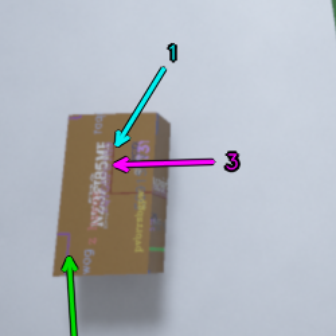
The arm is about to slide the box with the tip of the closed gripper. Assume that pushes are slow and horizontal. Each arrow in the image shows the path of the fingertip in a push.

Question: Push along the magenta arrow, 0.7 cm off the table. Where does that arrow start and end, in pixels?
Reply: From (212, 161) to (116, 164)

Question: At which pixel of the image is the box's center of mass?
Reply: (116, 194)

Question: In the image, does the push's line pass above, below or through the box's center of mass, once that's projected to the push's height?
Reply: Above it

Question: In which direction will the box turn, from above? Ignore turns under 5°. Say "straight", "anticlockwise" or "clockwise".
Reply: anticlockwise
